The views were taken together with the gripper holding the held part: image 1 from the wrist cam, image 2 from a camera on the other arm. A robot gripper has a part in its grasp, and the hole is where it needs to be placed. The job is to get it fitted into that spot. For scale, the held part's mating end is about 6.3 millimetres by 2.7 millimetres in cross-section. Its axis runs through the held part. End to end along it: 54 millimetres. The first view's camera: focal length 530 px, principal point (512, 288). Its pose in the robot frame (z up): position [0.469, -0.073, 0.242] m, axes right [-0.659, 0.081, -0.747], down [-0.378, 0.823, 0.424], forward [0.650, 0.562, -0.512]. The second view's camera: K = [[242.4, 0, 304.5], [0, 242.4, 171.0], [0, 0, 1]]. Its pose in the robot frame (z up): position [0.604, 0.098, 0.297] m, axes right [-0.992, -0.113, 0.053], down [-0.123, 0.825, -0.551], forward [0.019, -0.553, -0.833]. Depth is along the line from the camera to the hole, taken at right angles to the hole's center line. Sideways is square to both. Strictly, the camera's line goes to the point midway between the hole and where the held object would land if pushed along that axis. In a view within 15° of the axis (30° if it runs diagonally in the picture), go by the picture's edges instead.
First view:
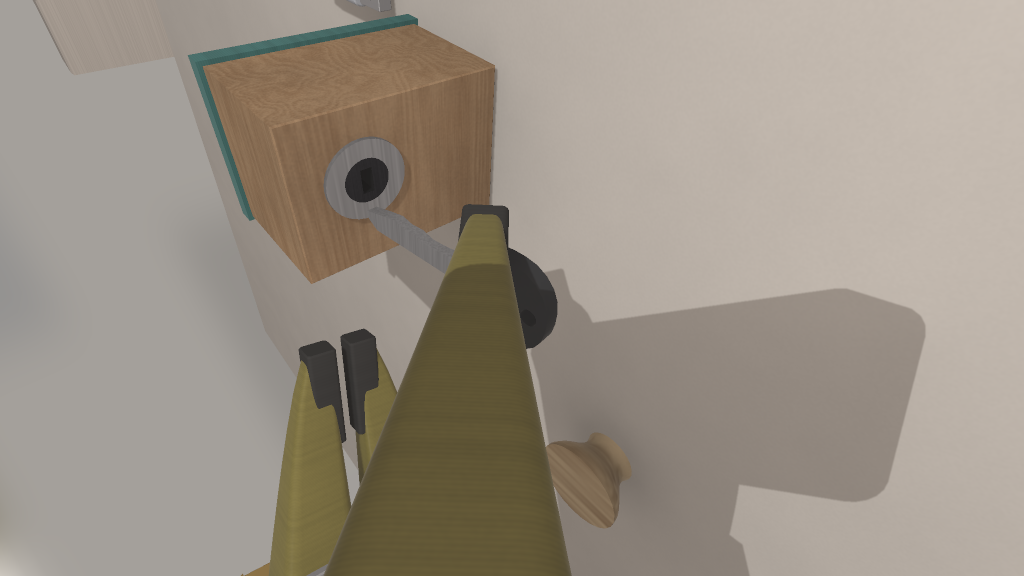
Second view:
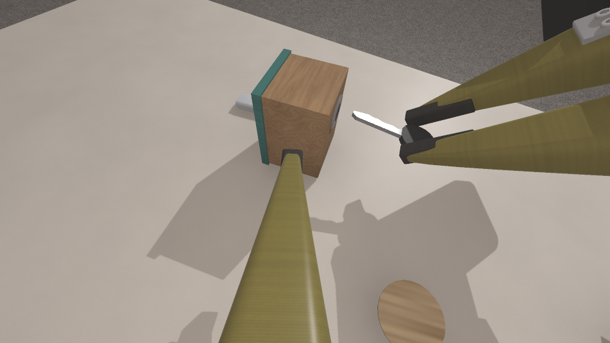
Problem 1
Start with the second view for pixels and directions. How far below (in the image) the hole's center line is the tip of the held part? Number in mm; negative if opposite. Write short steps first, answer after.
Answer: Leading end at (352, 113), hole at (337, 112)
Gap along the axis ≈ 9.5 mm
Pushed straight in, it lands at (337, 109)
Its miss has a component of 3.2 px up in the image
Scale that way ≈ 1.63 px/mm
Offset = 3.2 / 1.63 = 2.0 mm
=> -2.0
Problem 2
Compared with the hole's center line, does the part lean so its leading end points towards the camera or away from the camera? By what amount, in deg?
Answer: Towards, 6 degrees
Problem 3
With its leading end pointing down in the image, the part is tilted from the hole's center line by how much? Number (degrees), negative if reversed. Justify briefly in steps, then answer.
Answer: Leading end at (352, 113)
30 mm back along its center line: (397, 131)
If it were straight, that would be at (400, 126)
The difference has a component of 6.3 px down in the image
At about 1.7 px/mm, that's 6.3 / 1.7 = 3.7 mm
Its back end leans asin(3.7 / 30) = 7° that way, so its leading end points up in the image
=> -7
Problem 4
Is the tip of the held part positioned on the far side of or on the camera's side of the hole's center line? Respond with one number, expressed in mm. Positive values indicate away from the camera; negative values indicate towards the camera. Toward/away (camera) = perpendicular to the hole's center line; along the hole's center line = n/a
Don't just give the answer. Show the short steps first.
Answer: The second view: leading end at (352, 113), hole at (337, 112)
The first view: leading end at (372, 211), hole at (367, 180)
Let g be the gap along the axis, d the offset away from the second view's camera, and s the offset downward in the second view
s ≈ -1.9 mm
In the second view it looks 9.1 mm out along the axis: 1.0 g + 0.08 d = 9.1
In the first view it looks 5.0 mm across the axis (down is positive): -0.97 d - 0.23 s = 5.0
Solving: g = 9.5 mm, d = -4.7 mm
=> -4.7
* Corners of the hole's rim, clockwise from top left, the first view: (360, 170), (371, 166), (374, 189), (363, 193)
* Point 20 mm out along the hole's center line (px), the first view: (412, 218)
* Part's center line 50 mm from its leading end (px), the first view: (535, 314)
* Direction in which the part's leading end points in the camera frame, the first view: [-0.77, -0.48, 0.42]
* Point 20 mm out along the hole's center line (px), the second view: (367, 120)
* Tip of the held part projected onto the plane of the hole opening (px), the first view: (352, 194)
